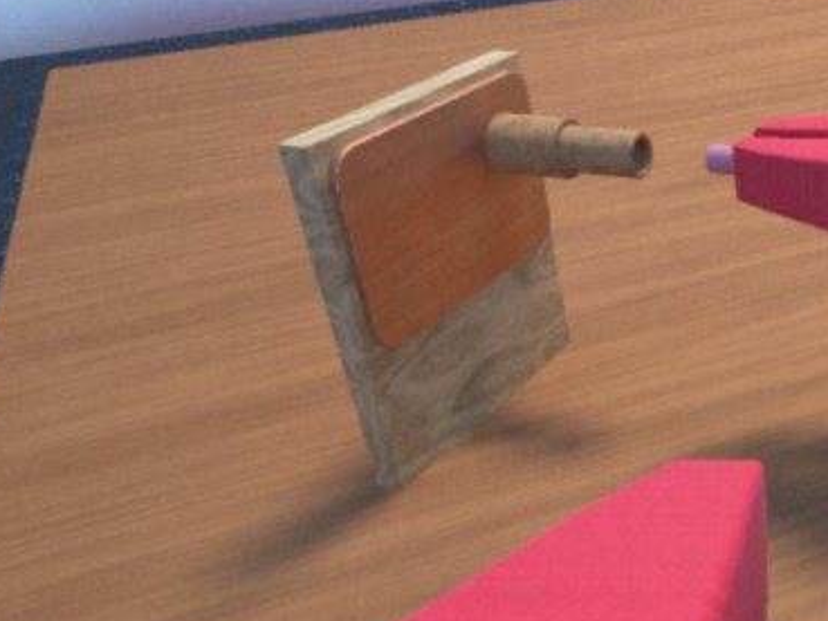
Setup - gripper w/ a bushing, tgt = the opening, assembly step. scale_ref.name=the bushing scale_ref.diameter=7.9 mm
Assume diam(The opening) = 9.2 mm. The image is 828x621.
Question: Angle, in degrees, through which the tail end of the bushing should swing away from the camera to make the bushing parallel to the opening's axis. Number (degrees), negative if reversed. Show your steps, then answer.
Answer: Tip at (711, 158)
10 mm back along its center line: (745, 161)
If it were straight, that would be at (745, 161)
The difference has a component of 0.0 px closer to the camera
At about 1.48 px/mm, that's 0.0 / 1.48 = 0.0 mm
Its tail end leans asin(0.0 / 10) = 0° that way
Answer: 0
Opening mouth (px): (642, 155)
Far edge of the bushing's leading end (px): (717, 159)
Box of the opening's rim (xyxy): [634, 138, 650, 171]
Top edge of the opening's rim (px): (643, 138)
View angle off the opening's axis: 61°
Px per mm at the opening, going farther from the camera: 1.7
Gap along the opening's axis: 21.3 mm
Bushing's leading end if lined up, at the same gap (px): (711, 161)
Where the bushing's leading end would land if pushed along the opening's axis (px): (642, 152)
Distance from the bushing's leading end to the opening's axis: 0.6 mm
